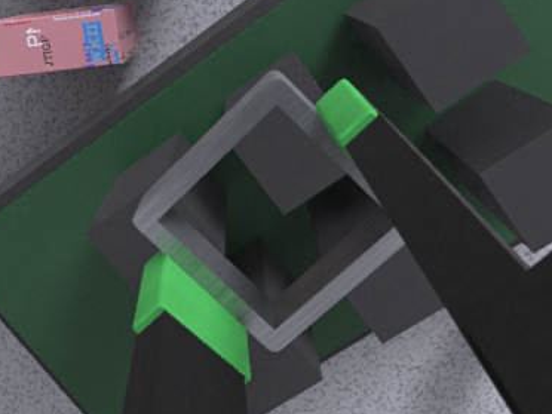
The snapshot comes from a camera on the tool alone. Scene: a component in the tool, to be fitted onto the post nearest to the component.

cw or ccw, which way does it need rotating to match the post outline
cw
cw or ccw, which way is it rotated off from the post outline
ccw
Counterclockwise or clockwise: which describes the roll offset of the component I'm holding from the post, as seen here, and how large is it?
Counterclockwise, 9°.
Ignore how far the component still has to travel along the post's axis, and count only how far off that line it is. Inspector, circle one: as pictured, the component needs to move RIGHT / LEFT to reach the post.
Right
